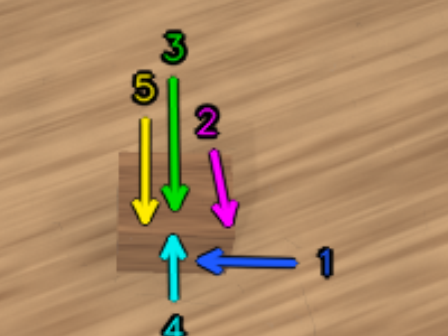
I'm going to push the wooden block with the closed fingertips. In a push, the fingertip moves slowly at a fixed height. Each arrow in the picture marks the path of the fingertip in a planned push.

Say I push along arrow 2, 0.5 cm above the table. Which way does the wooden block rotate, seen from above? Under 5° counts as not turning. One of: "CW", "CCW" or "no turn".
CW
